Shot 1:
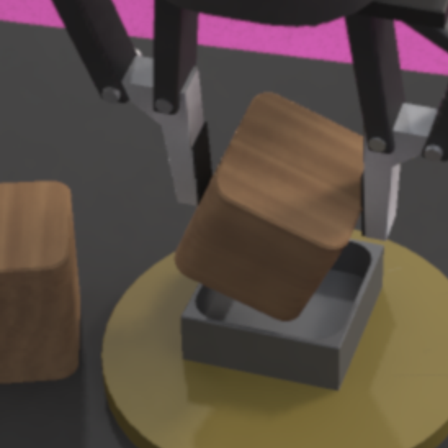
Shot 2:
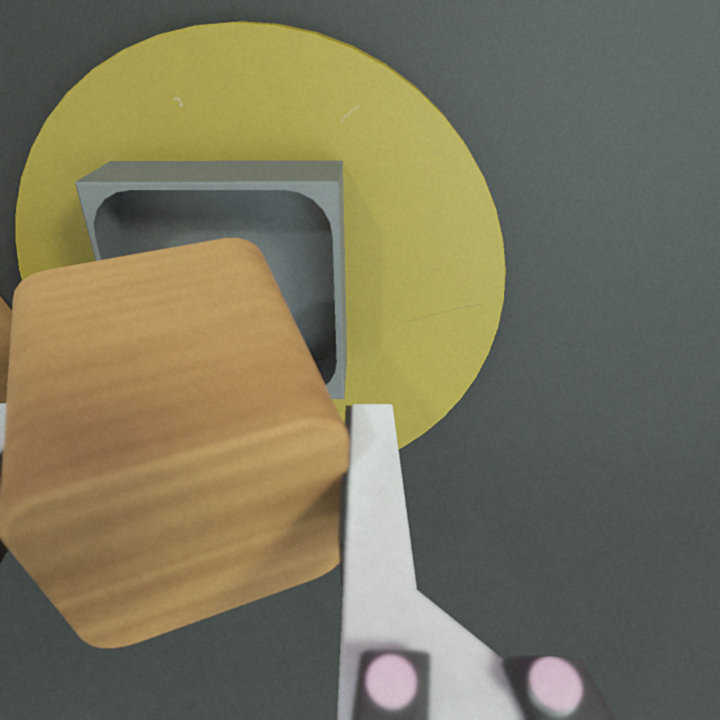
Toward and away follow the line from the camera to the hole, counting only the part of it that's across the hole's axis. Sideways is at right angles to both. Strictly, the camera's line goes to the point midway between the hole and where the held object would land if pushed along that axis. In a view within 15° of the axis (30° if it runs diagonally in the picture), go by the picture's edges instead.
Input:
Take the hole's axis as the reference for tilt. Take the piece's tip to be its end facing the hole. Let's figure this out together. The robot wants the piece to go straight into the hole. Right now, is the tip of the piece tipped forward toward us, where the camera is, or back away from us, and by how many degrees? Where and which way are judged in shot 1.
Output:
Back away from us, 20 degrees.
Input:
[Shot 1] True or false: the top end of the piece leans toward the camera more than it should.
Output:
True
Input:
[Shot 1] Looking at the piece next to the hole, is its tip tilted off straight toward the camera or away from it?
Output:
Its tip is tilted off away from the camera.
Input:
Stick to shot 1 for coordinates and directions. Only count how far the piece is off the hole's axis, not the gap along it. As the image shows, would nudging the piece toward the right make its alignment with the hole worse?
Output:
No
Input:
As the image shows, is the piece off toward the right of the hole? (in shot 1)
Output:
No
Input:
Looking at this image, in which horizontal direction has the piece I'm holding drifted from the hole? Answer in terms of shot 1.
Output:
To the left.
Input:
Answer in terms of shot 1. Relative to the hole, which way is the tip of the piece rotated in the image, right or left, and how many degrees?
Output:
Left, 17 degrees
